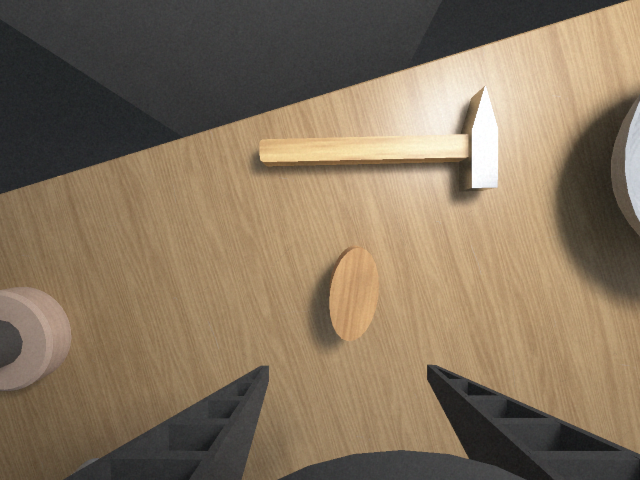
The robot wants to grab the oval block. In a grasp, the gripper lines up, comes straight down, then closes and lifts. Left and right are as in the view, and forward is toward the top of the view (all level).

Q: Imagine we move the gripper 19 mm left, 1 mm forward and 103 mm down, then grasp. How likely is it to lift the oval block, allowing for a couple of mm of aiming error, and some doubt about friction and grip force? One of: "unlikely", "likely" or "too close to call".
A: unlikely

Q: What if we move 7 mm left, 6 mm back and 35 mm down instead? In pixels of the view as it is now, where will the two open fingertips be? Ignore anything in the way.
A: (270, 351) and (393, 350)
